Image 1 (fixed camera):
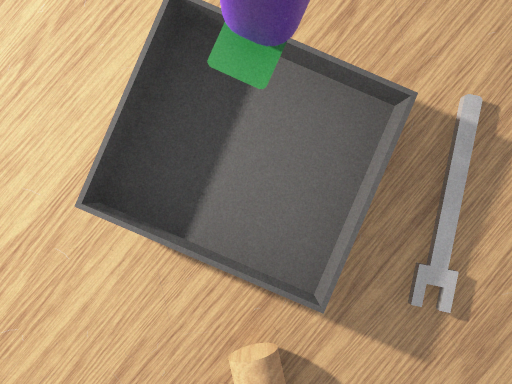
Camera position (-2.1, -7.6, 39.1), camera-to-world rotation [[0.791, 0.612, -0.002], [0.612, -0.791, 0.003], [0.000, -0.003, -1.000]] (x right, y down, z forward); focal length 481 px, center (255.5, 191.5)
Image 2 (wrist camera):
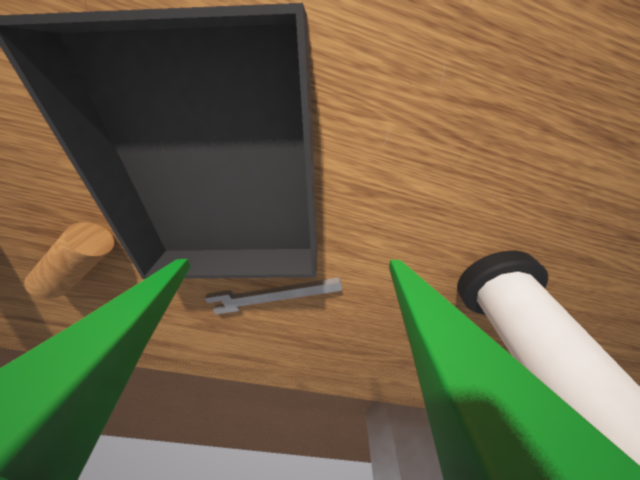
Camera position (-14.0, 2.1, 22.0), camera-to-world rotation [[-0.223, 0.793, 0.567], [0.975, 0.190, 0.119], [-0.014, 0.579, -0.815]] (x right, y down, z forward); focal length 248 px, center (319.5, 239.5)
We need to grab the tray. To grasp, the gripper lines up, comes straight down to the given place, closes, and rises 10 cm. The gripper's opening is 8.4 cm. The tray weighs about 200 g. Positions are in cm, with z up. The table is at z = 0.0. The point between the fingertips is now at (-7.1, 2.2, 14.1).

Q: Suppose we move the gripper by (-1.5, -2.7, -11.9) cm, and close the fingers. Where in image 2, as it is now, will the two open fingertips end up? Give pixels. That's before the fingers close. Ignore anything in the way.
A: (219, 140) and (329, 140)

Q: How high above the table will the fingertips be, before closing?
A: 2.2 cm

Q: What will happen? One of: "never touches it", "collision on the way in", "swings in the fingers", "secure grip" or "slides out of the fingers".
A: secure grip
